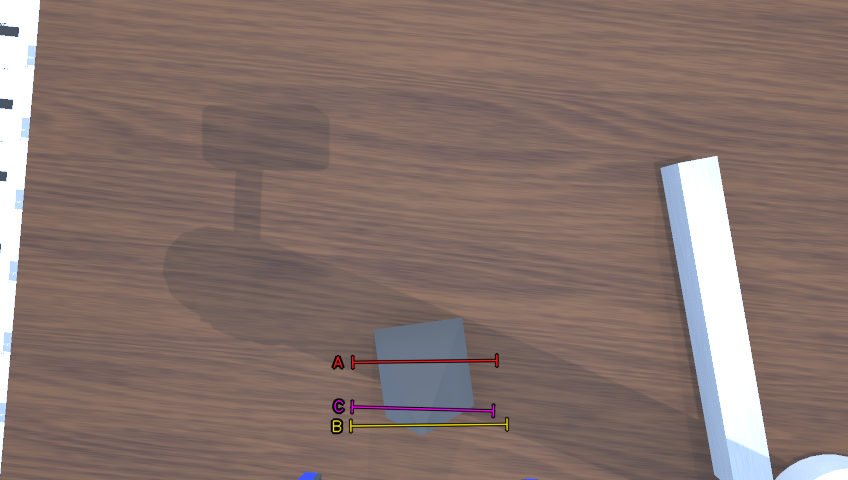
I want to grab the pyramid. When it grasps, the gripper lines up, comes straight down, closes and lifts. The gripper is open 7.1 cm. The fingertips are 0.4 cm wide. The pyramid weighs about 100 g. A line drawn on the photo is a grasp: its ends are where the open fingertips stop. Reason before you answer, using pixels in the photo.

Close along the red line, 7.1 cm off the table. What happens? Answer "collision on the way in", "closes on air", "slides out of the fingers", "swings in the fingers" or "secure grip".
Open fingertips: (352, 362) and (496, 360)
Way in: clear.
Between the pads: nothing. They close 1.5 cm to the side of it.
Answer: closes on air
